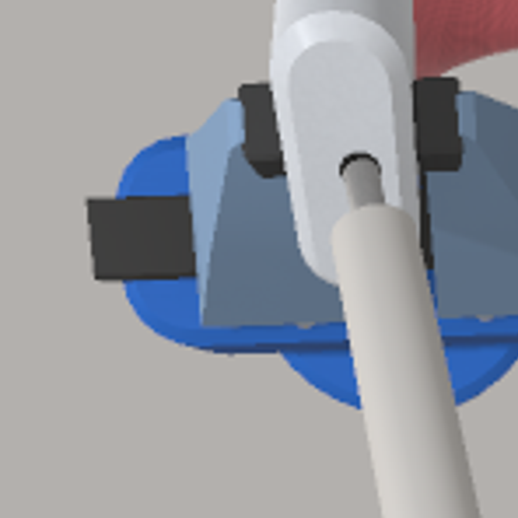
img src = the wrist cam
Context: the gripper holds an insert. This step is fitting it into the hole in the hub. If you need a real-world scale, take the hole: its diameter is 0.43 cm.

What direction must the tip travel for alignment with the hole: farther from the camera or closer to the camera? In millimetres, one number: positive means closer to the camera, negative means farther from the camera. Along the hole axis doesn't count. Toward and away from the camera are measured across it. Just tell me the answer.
-4.3
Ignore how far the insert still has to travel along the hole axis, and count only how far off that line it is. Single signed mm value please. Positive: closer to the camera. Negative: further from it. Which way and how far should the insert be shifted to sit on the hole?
-4.3
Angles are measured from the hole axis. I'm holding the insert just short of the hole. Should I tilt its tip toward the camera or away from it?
Away from the camera.
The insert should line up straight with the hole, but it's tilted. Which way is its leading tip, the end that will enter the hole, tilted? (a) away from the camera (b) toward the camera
b
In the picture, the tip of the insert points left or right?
left
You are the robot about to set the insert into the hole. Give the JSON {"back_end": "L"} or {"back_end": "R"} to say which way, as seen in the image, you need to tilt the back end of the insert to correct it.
{"back_end": "L"}
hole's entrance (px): (360, 170)
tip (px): (360, 172)
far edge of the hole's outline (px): (360, 187)
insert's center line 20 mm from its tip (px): (393, 329)
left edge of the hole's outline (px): (340, 169)
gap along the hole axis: 6.5 mm
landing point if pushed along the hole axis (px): (361, 135)
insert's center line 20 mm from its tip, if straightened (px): (358, 300)
